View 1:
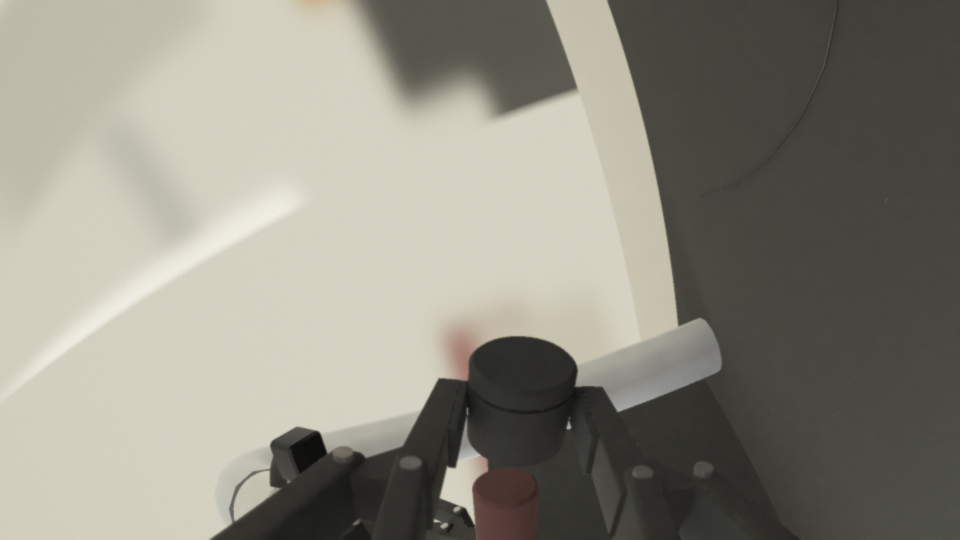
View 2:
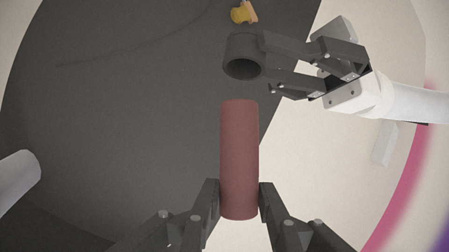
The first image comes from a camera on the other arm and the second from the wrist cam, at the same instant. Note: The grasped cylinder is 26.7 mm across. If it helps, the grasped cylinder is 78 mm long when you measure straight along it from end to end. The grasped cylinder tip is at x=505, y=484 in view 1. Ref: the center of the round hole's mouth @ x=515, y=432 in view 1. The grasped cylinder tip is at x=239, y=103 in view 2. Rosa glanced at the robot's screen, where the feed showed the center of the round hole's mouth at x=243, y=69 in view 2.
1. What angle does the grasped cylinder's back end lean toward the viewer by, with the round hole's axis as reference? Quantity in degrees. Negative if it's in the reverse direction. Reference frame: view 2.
-9
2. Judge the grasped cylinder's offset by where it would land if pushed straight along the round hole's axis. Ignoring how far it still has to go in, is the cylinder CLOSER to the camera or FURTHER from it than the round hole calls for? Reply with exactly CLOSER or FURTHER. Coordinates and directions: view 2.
CLOSER
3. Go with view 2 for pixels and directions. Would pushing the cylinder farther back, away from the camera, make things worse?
No
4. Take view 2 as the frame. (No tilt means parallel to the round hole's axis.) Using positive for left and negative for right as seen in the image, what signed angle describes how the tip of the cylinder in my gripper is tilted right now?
7°
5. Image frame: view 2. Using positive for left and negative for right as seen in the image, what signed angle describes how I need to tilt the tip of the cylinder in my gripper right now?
-7°
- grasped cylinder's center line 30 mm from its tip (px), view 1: x=506, y=533
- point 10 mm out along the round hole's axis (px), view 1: x=513, y=452
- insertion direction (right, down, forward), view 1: [0.04, -0.94, -0.34]
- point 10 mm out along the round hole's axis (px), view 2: x=242, y=79
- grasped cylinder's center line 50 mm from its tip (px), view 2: x=239, y=175
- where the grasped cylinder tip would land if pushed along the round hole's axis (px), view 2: x=243, y=67
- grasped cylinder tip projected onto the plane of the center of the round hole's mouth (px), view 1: x=511, y=429
